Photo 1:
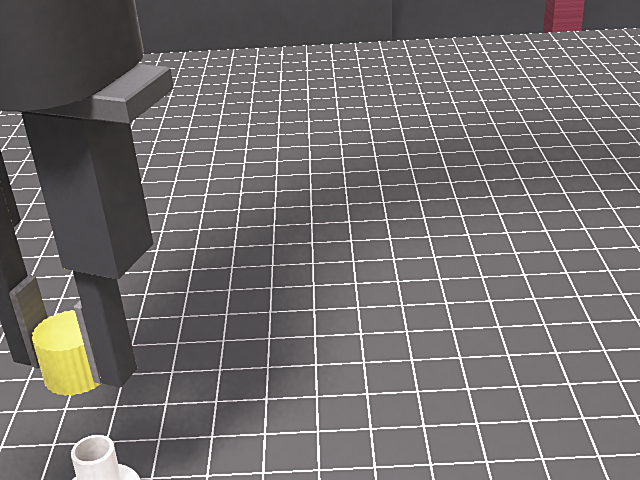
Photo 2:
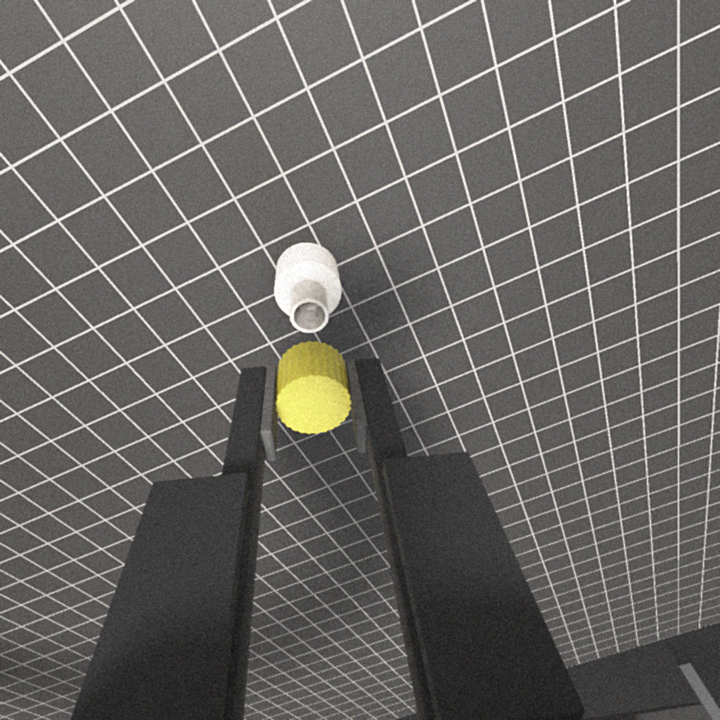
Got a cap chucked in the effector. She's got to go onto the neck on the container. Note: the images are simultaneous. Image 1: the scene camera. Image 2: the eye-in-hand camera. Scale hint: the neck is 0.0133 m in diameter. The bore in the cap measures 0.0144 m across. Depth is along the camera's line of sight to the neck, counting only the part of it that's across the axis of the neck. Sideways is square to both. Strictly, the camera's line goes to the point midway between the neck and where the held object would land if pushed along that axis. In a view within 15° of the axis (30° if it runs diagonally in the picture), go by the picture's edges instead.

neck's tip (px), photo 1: (92, 449)
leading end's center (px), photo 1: (77, 373)
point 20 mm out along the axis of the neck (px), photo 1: (80, 400)
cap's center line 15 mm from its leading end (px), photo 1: (67, 333)
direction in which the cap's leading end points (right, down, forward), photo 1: [0.05, 0.85, 0.52]
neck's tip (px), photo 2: (309, 316)
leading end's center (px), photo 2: (312, 369)
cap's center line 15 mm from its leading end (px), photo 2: (313, 402)
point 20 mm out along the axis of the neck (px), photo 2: (311, 348)
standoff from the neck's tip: 29.3 mm
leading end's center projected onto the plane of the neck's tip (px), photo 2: (309, 319)
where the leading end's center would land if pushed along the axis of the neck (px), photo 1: (94, 446)
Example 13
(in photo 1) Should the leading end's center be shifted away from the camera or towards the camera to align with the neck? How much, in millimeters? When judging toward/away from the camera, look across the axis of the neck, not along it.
towards, 0.9 mm
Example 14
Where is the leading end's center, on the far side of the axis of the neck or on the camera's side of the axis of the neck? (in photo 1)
far side
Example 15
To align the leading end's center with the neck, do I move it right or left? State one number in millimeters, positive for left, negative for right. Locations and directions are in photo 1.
0.9
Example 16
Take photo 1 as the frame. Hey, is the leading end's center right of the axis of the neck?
yes
